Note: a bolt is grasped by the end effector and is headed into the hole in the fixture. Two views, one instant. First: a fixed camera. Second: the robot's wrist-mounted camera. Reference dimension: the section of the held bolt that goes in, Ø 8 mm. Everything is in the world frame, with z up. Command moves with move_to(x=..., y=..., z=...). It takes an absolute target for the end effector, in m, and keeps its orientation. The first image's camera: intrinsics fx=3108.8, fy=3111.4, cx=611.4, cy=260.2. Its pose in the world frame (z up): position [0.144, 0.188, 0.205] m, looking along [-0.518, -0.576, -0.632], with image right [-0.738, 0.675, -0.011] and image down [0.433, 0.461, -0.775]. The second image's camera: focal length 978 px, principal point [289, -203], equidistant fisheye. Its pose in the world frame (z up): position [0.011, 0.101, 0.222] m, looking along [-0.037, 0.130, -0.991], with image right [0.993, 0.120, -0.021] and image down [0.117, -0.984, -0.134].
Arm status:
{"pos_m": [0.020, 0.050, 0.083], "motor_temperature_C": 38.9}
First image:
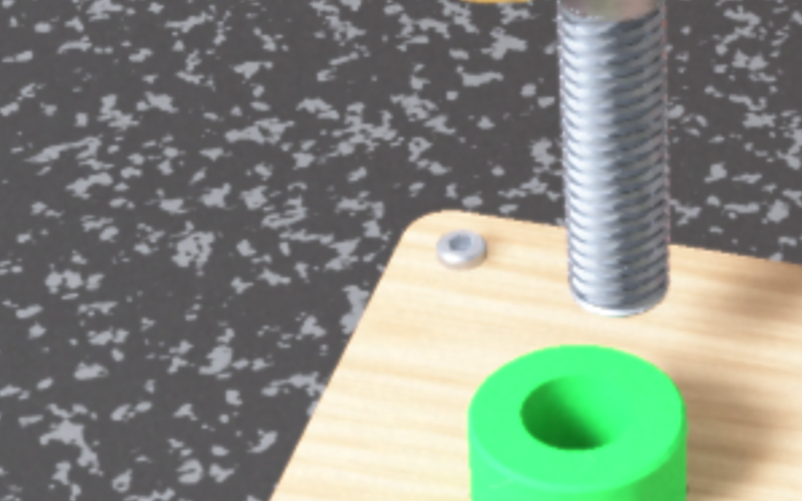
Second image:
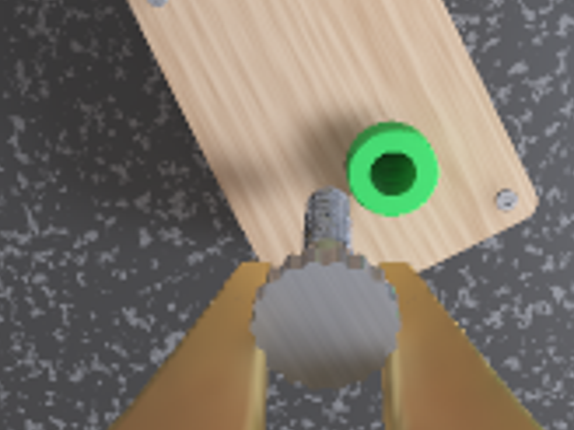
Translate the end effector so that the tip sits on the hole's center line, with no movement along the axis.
move_to(x=0.031, y=0.057, z=0.083)

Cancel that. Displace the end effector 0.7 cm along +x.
move_to(x=0.027, y=0.050, z=0.083)

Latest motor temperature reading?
38.9 C
